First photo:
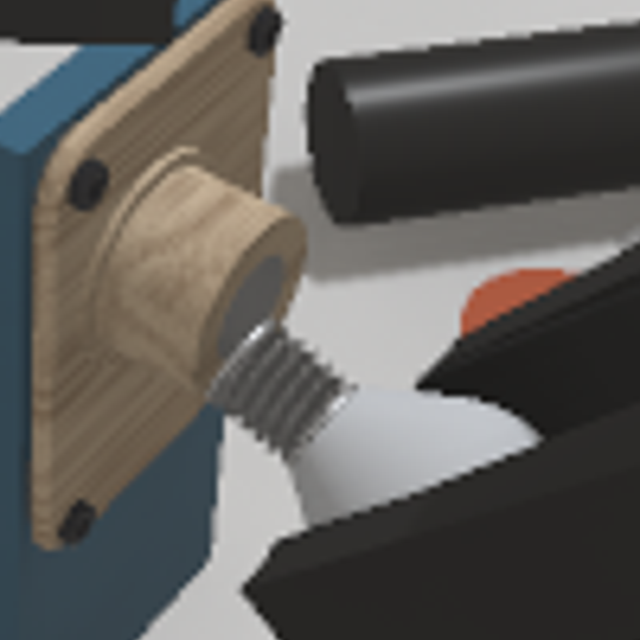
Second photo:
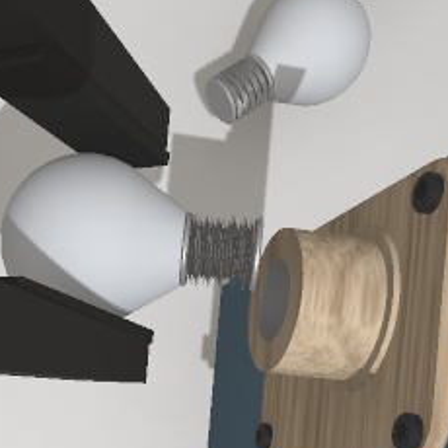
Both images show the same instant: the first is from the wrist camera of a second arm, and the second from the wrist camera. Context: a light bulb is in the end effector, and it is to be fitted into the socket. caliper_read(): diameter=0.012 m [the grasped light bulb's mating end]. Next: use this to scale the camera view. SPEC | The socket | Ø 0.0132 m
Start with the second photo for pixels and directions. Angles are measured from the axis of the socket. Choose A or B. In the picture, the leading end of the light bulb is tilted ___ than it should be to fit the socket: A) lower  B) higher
B
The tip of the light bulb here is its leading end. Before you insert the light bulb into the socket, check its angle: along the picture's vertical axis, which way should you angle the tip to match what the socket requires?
Down
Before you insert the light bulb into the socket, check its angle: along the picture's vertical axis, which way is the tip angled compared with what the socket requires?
Up
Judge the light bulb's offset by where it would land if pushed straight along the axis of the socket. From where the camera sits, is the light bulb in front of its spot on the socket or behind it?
behind
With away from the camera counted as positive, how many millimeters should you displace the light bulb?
-1.8 mm
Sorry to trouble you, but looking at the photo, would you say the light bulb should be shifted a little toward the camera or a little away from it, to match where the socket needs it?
toward
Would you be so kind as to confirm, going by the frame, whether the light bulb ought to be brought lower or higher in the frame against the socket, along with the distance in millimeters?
Lower, 6.7 mm
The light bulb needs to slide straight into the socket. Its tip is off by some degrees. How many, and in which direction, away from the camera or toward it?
16 degrees, toward the camera.
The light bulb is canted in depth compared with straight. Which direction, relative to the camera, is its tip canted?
Toward the camera
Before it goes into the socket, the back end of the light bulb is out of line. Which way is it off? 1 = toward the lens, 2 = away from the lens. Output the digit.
2
